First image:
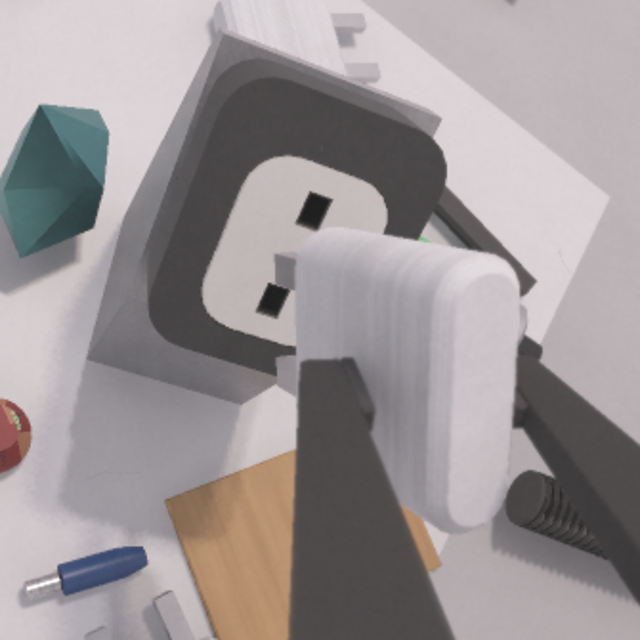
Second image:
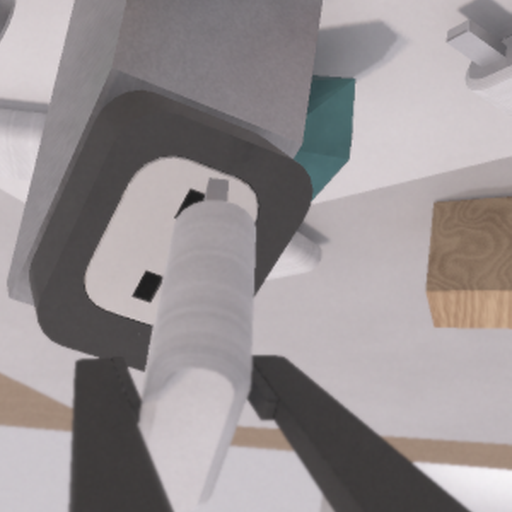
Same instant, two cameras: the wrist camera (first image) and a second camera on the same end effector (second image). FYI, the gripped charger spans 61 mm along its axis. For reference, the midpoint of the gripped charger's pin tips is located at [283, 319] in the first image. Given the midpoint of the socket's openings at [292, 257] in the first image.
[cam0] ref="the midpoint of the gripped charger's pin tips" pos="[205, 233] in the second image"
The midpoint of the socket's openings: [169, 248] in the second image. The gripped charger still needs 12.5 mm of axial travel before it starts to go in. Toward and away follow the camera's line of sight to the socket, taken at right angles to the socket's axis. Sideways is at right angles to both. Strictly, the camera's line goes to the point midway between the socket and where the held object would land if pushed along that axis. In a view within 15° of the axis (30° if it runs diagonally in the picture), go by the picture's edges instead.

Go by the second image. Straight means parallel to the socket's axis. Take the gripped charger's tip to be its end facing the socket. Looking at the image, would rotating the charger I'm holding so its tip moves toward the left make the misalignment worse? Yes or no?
No

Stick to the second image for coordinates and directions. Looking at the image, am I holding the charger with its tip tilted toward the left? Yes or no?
No

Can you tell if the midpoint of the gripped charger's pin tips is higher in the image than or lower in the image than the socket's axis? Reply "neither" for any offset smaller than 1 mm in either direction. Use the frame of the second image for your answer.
Higher

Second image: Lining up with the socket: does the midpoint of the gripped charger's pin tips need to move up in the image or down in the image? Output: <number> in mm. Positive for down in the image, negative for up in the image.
8.7

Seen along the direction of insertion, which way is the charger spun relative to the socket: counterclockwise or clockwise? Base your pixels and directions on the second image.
It's spun counterclockwise.

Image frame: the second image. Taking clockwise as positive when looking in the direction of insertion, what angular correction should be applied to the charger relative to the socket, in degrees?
20°

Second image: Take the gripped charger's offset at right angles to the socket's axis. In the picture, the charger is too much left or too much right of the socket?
Too much right

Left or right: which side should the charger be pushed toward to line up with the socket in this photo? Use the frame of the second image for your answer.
left

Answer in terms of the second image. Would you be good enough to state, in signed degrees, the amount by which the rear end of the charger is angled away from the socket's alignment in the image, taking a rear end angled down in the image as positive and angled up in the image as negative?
+13°
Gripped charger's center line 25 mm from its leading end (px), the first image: [346, 346]
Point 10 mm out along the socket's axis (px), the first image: [300, 276]
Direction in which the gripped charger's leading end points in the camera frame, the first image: [-0.34, -0.24, 0.91]
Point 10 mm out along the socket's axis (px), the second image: [180, 265]
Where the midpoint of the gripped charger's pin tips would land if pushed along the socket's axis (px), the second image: [189, 213]
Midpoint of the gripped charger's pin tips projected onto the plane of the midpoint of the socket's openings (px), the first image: [274, 294]
